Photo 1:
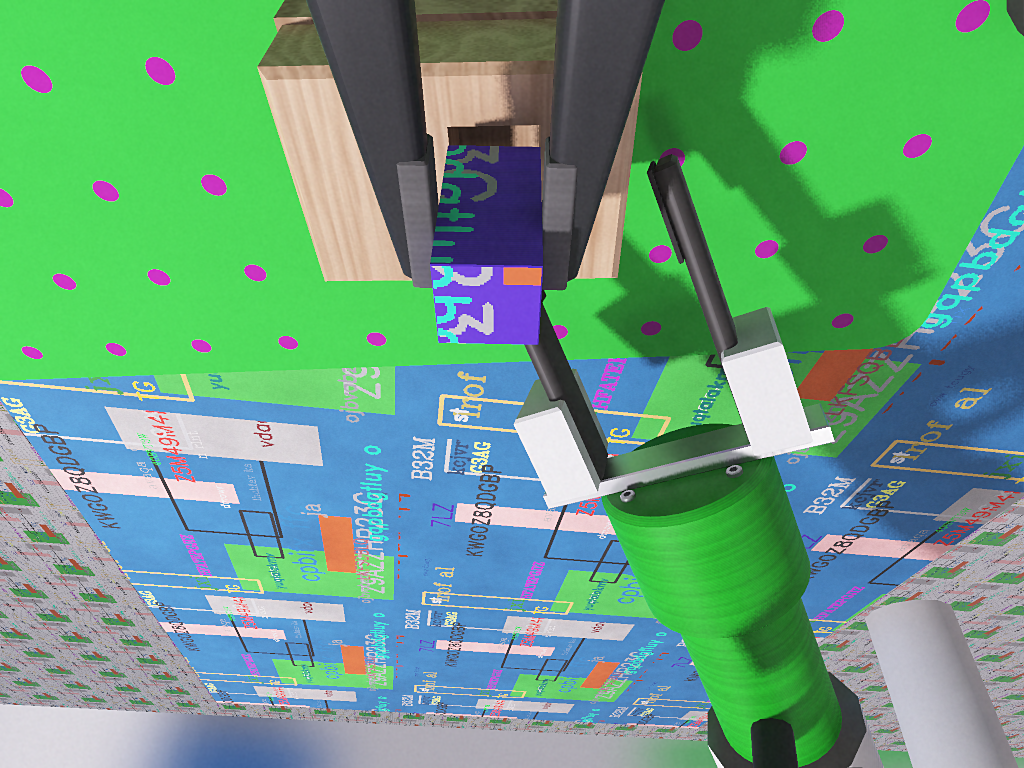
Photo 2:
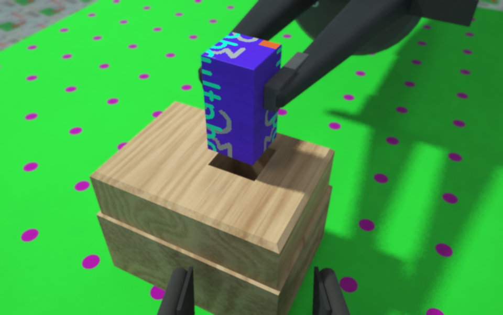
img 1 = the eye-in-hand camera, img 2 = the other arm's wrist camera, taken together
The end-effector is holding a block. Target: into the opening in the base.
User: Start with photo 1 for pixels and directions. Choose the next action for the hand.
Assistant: Turn the block 2.2 degrees anticlockwise, as seen from its rear end. Then guide it straight in.
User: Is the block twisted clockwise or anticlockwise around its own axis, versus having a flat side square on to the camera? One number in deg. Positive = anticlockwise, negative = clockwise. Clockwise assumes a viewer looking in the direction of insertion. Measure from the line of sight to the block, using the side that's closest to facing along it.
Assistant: 3.5
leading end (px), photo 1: (494, 186)
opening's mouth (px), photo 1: (495, 167)
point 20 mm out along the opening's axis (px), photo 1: (492, 222)
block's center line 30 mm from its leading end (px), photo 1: (489, 278)
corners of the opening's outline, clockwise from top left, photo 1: (447, 126), (540, 125), (539, 205), (455, 206)
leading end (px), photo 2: (242, 143)
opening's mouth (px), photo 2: (242, 157)
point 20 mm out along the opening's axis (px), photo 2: (242, 114)
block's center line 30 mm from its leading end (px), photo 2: (242, 71)
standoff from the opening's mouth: 7.0 mm
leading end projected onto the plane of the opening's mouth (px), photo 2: (242, 157)
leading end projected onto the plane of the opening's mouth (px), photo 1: (495, 167)
